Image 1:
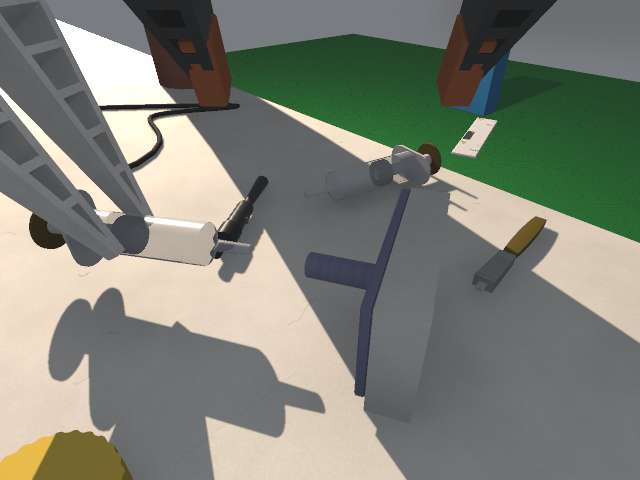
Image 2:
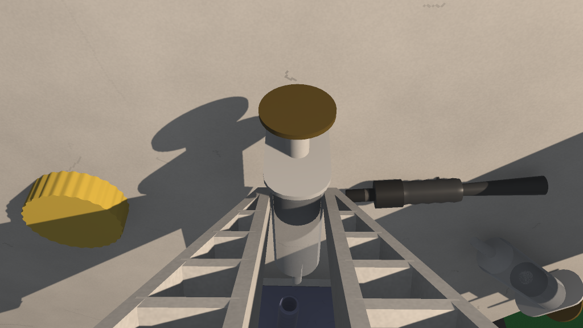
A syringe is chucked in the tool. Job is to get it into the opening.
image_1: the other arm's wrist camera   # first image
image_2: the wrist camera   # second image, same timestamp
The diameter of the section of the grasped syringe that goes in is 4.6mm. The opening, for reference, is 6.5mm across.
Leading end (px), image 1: (250, 249)
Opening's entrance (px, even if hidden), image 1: (308, 264)
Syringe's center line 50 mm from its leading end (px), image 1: (131, 234)
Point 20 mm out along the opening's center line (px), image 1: (255, 253)
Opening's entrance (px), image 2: (289, 304)
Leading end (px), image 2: (296, 280)
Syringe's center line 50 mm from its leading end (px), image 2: (297, 201)
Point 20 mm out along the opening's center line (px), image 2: (292, 282)
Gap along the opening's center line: 22.6 mm
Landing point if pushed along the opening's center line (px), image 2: (293, 304)
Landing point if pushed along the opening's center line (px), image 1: (309, 261)

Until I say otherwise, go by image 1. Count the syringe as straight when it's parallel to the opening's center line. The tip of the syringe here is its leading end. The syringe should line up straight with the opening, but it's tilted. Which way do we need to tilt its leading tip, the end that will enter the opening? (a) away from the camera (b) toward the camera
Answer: b

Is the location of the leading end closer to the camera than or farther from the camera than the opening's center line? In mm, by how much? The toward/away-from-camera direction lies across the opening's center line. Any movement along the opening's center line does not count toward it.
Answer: Farther, 1.3 mm

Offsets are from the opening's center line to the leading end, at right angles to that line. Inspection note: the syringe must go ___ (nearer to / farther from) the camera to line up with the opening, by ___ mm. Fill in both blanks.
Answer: Nearer to, 1.3 mm
